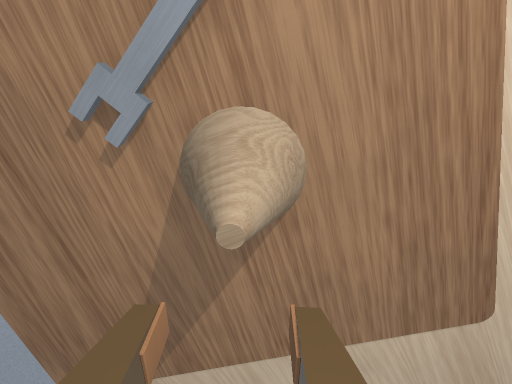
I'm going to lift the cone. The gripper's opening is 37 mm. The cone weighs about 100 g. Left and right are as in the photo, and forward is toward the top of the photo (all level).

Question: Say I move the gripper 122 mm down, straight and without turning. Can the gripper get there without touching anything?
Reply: No
